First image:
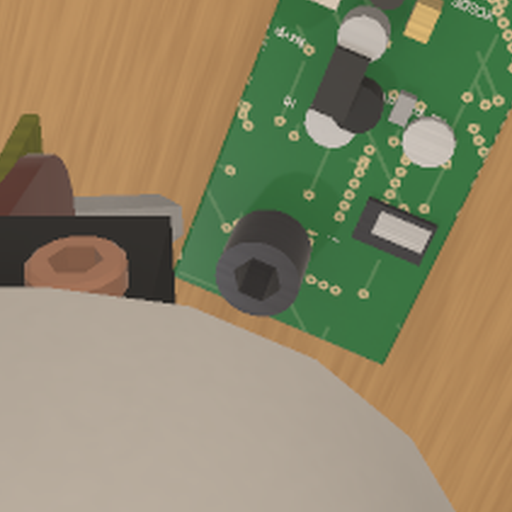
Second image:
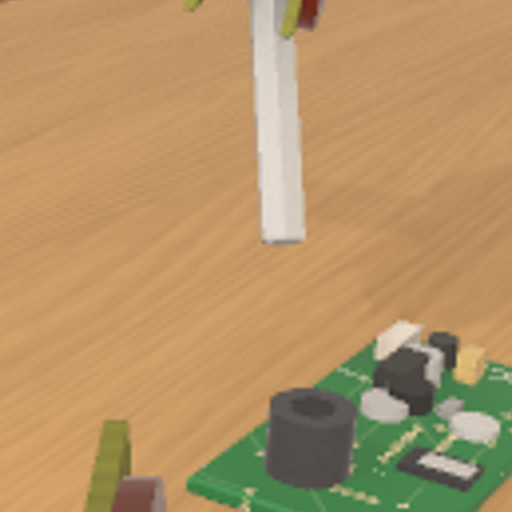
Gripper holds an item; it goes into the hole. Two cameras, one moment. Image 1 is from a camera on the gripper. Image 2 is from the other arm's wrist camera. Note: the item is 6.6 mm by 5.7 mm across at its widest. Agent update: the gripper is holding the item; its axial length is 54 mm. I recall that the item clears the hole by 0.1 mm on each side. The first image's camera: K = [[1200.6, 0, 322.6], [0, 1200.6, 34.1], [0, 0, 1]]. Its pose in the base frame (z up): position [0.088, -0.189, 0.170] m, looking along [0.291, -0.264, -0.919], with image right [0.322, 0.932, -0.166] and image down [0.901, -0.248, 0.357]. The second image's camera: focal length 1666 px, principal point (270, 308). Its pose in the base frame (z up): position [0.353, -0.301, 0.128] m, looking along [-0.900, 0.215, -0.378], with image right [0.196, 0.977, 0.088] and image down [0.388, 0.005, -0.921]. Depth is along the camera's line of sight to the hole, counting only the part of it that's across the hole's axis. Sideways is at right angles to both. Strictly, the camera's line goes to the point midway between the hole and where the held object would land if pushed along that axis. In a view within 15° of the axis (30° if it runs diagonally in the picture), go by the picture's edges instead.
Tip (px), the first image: (162, 221)
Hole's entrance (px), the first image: (257, 279)
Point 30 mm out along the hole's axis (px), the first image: (199, 425)
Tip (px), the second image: (283, 242)
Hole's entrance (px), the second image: (313, 407)
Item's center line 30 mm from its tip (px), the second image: (271, 27)
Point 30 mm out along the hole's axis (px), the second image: (337, 189)
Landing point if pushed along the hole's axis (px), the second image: (273, 348)
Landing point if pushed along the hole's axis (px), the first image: (197, 161)

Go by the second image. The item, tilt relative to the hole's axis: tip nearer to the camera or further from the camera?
Nearer

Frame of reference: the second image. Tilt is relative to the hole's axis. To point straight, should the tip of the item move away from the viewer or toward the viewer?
away

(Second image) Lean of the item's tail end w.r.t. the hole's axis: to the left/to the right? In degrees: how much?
Left, 9°

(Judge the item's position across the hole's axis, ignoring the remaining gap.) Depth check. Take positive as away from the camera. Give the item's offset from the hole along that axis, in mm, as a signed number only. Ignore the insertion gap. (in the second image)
+17.8

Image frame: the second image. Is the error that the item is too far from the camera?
Yes

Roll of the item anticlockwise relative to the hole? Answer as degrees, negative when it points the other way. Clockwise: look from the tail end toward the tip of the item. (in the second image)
4

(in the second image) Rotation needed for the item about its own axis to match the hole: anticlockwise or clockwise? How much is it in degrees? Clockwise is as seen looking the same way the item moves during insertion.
Clockwise, 4°

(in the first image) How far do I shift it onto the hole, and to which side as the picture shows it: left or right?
14.0 mm to the right

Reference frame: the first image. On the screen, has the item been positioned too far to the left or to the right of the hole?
It has been positioned too far to the left.

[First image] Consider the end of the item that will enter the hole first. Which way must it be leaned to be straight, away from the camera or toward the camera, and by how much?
Toward the camera, 20°

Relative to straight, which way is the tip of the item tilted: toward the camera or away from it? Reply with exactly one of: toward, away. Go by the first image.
away
